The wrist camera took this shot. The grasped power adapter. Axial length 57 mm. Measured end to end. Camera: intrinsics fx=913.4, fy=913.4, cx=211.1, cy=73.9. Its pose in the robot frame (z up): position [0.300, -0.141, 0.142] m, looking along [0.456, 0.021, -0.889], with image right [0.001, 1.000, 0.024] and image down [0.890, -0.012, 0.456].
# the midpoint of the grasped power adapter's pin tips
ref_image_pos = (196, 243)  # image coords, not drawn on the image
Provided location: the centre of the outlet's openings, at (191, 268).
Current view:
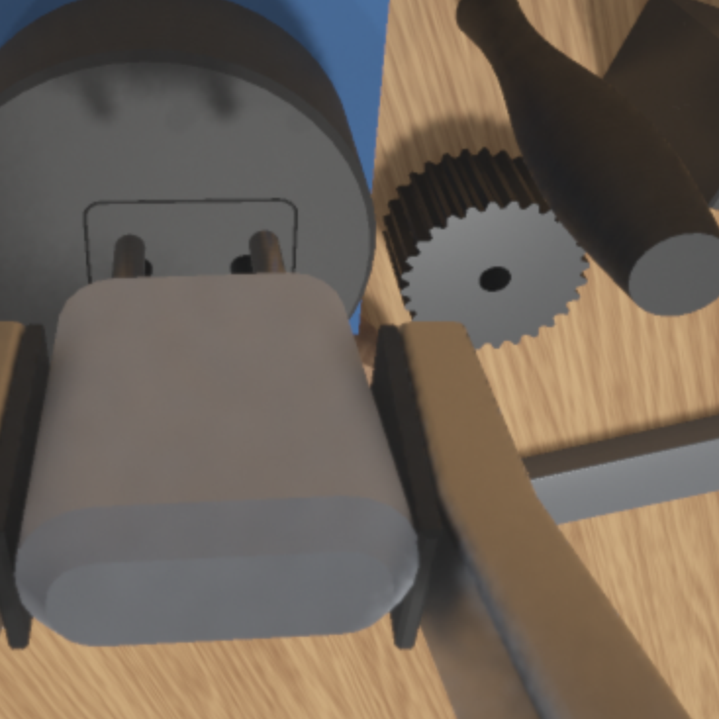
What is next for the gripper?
Swing the grasped power adapter's back end 6.8 deg further from the camera, pivoting on its tip. Shift the grasped power adapter 1 mm to the left and 21 mm further from the camera. Then push it straight in.
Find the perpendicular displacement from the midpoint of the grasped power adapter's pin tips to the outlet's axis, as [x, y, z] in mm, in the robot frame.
[21.3, -0.9, 0.0]
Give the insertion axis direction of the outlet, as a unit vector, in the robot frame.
[0.00, 0.00, -1.00]
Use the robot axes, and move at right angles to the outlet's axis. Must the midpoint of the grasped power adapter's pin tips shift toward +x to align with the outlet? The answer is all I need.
Yes
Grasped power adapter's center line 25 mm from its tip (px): (204, 355)
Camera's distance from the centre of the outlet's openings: 16.2 cm
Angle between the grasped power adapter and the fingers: 13.0 deg
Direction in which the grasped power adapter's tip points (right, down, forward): [-0.05, -0.35, 0.94]
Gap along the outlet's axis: 21 mm
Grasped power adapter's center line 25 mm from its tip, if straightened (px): (198, 375)
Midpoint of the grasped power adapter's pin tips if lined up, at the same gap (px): (192, 356)
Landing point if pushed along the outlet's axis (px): (195, 164)
